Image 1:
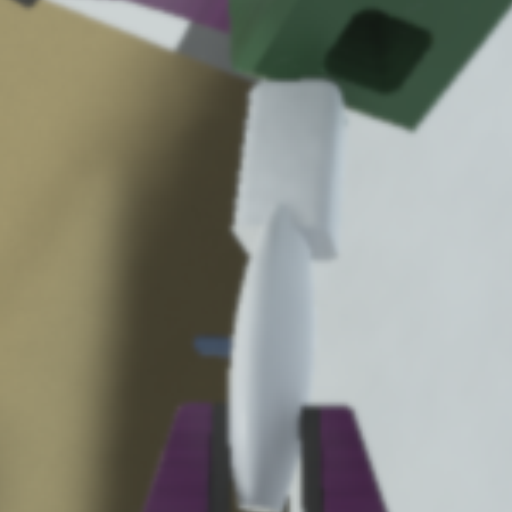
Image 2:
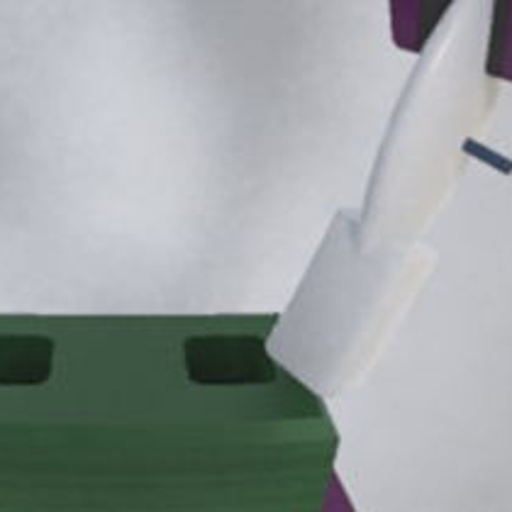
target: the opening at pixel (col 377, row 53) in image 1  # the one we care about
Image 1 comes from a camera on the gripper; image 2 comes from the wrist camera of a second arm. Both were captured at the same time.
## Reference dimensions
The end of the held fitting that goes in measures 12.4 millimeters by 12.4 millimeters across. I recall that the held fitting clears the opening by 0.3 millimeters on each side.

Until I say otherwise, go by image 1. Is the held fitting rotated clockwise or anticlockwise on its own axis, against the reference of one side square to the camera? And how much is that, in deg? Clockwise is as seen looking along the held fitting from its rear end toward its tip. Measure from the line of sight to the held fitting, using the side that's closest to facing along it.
anticlockwise, 13°
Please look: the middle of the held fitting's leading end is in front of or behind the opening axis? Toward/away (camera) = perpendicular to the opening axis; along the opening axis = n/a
behind
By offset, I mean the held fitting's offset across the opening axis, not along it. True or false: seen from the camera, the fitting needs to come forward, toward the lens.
True
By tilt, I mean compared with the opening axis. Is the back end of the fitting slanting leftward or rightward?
It slants leftward.
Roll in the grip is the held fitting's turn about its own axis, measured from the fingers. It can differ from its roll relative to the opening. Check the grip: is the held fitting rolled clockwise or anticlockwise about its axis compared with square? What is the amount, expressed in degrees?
anticlockwise, 13°
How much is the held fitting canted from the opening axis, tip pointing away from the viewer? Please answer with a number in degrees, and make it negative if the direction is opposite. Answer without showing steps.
-17
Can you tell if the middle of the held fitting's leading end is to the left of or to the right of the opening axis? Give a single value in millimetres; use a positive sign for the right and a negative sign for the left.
-12.0
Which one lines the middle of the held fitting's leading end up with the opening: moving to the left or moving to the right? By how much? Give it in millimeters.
right, 12.0 mm
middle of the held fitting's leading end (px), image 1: (301, 103)
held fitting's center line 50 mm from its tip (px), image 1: (265, 460)
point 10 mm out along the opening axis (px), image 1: (389, 100)
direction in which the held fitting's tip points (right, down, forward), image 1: [0.09, -0.83, 0.55]
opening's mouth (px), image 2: (229, 357)
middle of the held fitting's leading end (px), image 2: (313, 366)
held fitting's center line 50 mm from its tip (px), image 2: (486, 27)
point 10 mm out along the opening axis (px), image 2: (235, 298)
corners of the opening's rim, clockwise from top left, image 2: (181, 335), (263, 333), (281, 381), (189, 385)
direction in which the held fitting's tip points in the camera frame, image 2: [-0.36, 0.87, 0.32]
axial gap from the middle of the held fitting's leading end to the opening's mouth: 2.7 mm
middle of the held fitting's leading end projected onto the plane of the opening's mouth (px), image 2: (310, 382)
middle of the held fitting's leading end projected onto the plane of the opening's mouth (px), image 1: (299, 90)
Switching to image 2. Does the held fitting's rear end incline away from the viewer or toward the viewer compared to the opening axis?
away
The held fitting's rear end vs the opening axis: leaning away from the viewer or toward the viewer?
away
